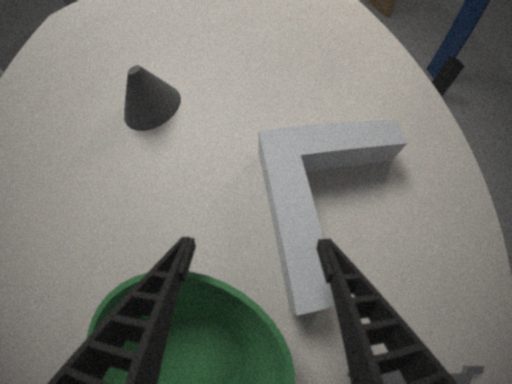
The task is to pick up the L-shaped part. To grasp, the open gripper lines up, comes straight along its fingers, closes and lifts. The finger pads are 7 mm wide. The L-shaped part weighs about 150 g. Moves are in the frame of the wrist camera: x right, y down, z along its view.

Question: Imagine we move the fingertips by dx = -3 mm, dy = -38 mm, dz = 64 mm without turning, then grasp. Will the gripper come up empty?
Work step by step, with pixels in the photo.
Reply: Open fingertips: (211, 175) and (292, 176)
Their height above the table: 9 mm
Way in: a finger hits the L-shaped part at (306, 203).
Answer: Yes.

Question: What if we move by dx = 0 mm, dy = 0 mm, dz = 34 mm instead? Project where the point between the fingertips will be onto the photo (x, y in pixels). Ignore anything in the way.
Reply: (256, 232)

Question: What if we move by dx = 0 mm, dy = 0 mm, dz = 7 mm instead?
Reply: (256, 241)
